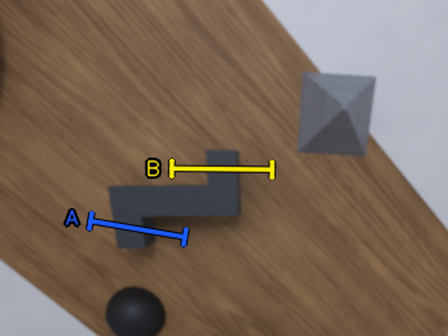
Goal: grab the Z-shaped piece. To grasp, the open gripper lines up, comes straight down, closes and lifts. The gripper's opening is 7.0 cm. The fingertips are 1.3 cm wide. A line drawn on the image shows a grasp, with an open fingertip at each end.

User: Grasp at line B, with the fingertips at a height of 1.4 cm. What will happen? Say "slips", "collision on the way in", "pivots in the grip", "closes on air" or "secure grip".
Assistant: secure grip
